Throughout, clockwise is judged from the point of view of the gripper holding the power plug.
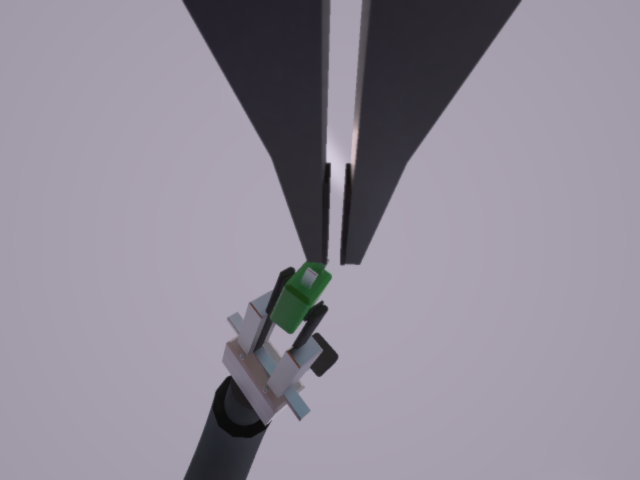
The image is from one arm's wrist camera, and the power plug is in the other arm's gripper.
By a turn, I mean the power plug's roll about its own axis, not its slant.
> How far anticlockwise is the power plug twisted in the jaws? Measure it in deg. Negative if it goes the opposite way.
-16
